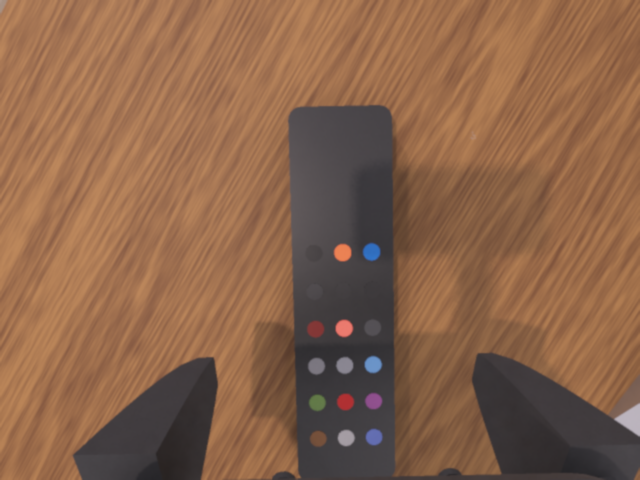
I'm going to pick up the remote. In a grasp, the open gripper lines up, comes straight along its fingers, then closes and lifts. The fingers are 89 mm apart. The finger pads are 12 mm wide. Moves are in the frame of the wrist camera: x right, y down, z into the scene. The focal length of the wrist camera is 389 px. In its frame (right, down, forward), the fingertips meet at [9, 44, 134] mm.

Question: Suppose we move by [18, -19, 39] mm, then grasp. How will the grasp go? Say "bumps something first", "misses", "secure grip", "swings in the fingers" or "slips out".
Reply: secure grip

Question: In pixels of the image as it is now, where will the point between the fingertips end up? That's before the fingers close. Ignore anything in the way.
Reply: [381, 296]
